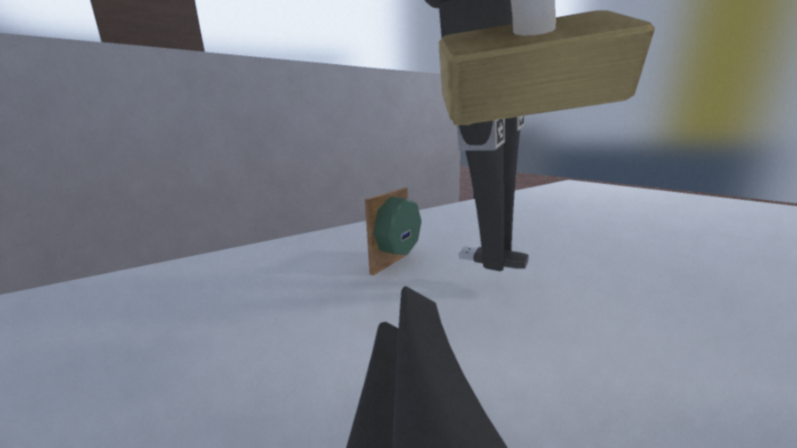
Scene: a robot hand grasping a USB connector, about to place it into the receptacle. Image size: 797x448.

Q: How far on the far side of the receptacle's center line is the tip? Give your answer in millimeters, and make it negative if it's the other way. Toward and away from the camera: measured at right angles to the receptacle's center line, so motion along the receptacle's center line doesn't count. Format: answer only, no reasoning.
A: 1.6
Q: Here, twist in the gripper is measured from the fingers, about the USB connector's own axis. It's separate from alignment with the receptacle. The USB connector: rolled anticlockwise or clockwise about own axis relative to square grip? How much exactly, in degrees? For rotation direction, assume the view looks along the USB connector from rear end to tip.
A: Unclear from this view: somewhere between 14 degrees clockwise and 16 degrees anticlockwise. A closer look or another angle would help.
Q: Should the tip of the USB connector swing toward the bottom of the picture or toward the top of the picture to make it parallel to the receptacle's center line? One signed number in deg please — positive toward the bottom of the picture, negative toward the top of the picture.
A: -2
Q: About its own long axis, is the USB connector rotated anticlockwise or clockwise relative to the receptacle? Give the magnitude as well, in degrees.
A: Unclear from this view: somewhere between 10 degrees clockwise and 21 degrees anticlockwise. A closer look or another angle would help.
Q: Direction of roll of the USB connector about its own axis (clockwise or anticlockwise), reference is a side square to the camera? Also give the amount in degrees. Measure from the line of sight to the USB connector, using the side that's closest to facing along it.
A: Hard to tell from this view: probably between 18 degrees anticlockwise and 49 degrees anticlockwise. A closer look or another angle would help.
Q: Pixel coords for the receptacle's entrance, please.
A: (405, 235)
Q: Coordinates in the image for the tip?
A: (461, 252)
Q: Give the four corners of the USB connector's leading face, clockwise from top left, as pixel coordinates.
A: (464, 245), (464, 250), (458, 258), (458, 253)
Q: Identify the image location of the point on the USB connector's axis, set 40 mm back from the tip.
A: (514, 259)
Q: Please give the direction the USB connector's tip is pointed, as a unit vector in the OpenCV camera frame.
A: [-0.86, -0.10, 0.50]
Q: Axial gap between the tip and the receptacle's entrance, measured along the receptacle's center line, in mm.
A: 50.9 mm
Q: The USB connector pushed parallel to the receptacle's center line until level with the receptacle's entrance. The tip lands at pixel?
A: (405, 241)
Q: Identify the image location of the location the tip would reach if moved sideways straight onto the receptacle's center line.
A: (461, 245)
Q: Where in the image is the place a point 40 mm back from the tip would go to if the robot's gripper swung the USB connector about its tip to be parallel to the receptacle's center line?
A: (514, 262)
